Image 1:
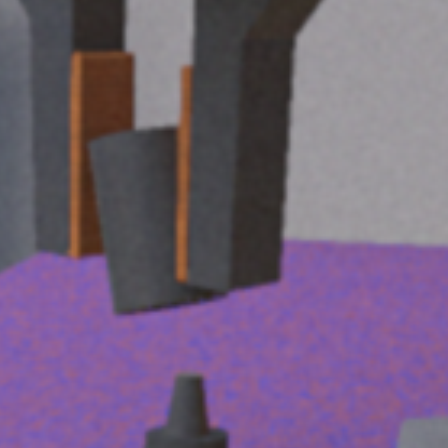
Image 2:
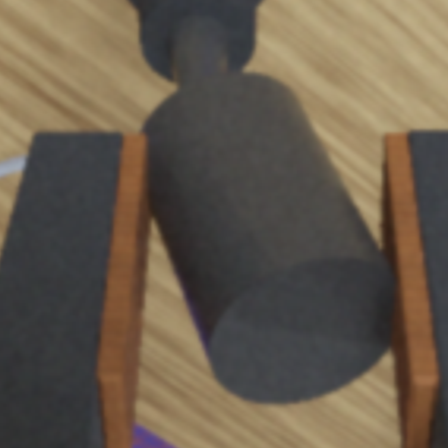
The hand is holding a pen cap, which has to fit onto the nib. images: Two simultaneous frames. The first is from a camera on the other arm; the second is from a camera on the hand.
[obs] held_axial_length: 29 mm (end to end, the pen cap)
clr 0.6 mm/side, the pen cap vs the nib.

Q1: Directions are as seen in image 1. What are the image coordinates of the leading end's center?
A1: (172, 306)

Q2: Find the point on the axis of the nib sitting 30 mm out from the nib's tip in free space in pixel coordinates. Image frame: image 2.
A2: (203, 284)

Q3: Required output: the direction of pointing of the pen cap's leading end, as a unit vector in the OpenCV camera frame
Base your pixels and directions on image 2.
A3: [-0.24, -0.61, 0.75]

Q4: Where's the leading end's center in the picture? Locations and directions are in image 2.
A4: (219, 142)

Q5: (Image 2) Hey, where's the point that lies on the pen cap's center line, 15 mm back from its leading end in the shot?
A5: (262, 234)

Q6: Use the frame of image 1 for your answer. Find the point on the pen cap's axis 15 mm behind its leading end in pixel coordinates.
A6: (158, 217)

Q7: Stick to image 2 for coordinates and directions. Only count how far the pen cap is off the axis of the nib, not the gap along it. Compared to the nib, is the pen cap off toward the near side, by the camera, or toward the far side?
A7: Toward the near side, 2.7 mm.

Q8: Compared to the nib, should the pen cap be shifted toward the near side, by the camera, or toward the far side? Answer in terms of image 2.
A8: Toward the far side, 2.7 mm.

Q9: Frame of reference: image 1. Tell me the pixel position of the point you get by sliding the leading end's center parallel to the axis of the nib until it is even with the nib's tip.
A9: (169, 374)

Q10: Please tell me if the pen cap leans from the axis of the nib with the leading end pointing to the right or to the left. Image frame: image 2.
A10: Left

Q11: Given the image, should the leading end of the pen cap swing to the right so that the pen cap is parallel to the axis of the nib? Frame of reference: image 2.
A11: Yes

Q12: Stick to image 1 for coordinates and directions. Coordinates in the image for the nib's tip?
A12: (189, 374)

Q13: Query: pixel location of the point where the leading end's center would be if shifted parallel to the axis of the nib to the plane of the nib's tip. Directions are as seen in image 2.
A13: (217, 75)

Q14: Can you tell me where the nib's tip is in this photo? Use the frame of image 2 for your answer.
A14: (199, 94)
